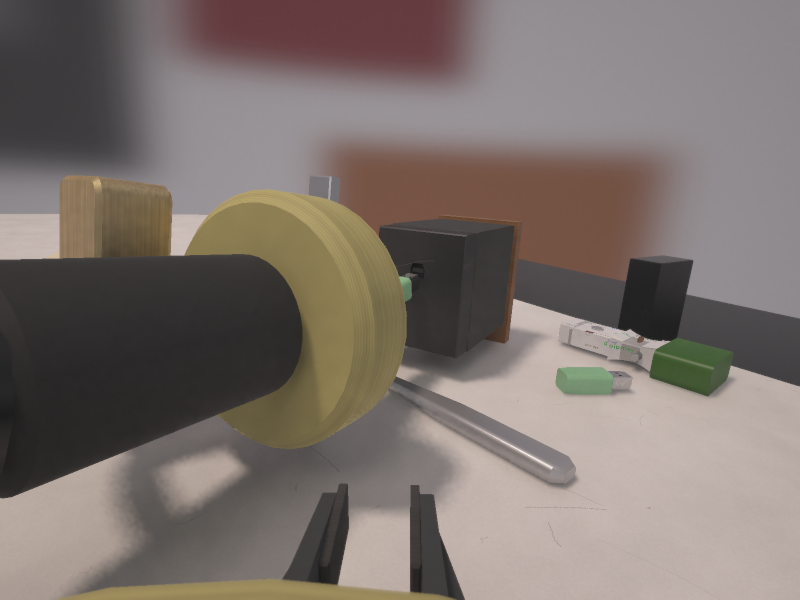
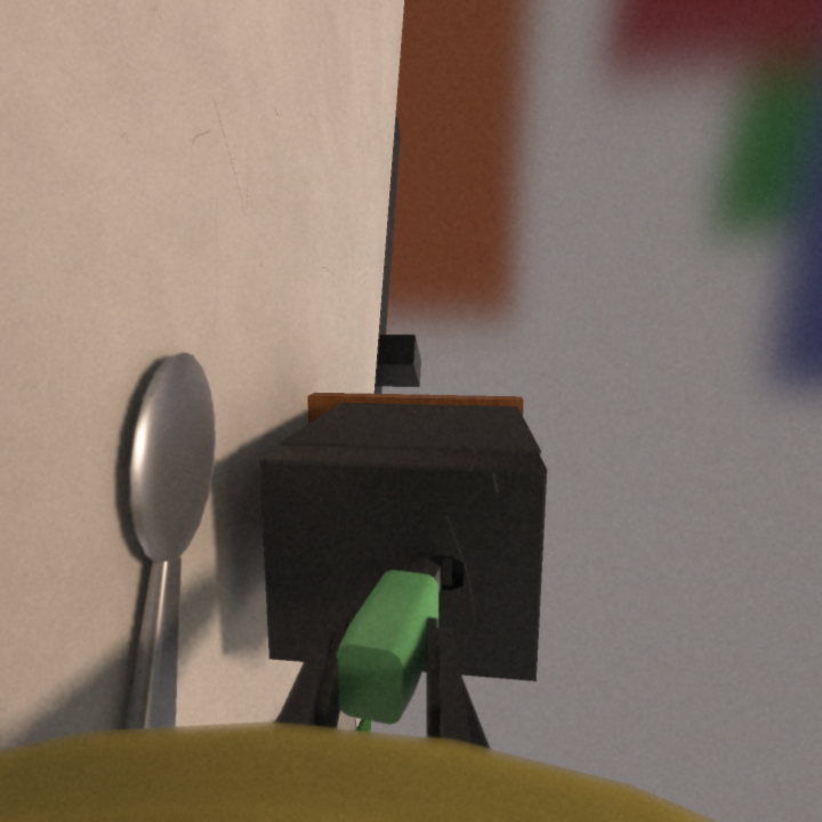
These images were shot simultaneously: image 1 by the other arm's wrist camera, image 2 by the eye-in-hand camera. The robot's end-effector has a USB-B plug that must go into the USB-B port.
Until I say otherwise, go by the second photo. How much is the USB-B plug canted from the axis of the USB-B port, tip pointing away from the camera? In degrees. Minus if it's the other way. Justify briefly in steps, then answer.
Tip at (424, 575)
30 mm back along its center line: (382, 657)
If it were straight, that would be at (406, 666)
The difference has a component of 3.3 px towards the camera
At about 5.47 px/mm, that's 3.3 / 5.47 = 0.6 mm
Its back end leans asin(0.6 / 30) = 1° that way, so its tip points away from the camera
Answer: 1
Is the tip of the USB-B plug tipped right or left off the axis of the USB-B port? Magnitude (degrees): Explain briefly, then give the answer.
Tip at (424, 575)
30 mm back along its center line: (382, 657)
If it were straight, that would be at (406, 666)
The difference has a component of 25.3 px left
At about 6.14 px/mm, that's 25.3 / 6.14 = 4.1 mm
Its back end leans asin(4.1 / 30) = 8° that way, so its tip points right
Answer: 8° right
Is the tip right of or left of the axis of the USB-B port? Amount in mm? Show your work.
Tip at (424, 575), USB-B port at (447, 573)
Gap along the axis ≈ 2.8 mm
Pushed straight in, it lands at (425, 569)
Its miss has a component of 22.2 px left
Scale that way ≈ 4.47 px/mm
Offset = 22.2 / 4.47 = 5.0 mm
Answer: 5.0 mm left
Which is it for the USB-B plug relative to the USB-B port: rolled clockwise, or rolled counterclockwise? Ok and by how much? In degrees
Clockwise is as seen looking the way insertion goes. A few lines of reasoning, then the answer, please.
Across its tip, its midline runs from (408, 573) to (440, 577)
Matched to the USB-B port, that would run from (408, 573) to (440, 577)
So it's rolled about 0°
Answer: 0°
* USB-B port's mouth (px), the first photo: (417, 270)
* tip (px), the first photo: (413, 280)
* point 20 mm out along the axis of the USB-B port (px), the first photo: (398, 276)
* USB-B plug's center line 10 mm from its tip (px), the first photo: (403, 285)
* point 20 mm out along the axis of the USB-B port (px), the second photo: (441, 625)
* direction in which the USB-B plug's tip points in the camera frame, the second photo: [0.25, -0.13, 0.96]
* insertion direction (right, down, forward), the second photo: [0.12, -0.17, 0.98]
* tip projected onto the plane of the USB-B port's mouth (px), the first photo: (415, 279)
